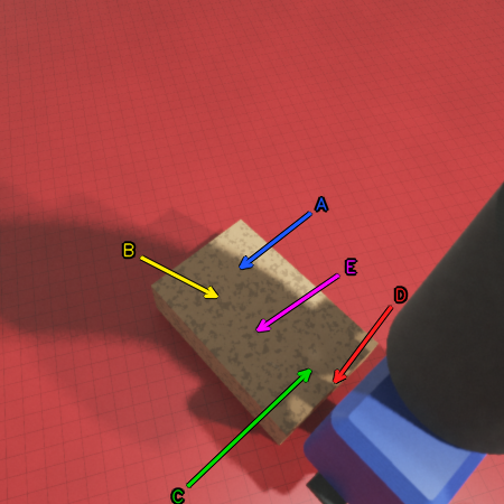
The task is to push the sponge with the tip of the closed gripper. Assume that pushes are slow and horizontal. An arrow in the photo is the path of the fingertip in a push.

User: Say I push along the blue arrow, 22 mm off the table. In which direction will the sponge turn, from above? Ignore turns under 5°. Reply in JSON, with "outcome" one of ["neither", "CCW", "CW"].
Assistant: {"outcome": "CCW"}
